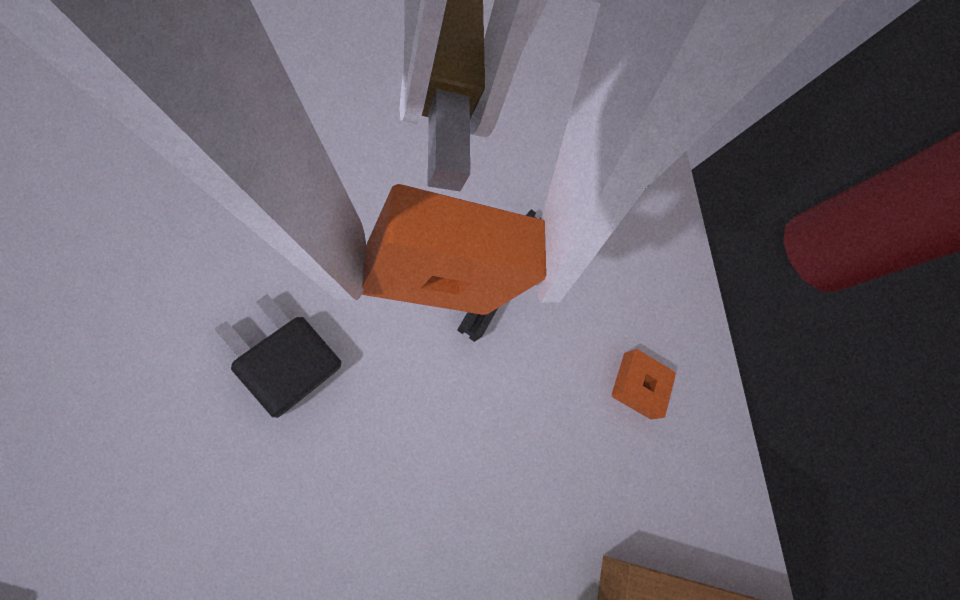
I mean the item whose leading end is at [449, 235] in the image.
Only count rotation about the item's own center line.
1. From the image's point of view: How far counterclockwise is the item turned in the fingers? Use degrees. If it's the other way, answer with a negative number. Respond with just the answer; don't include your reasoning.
-22
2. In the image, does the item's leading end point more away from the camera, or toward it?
Away
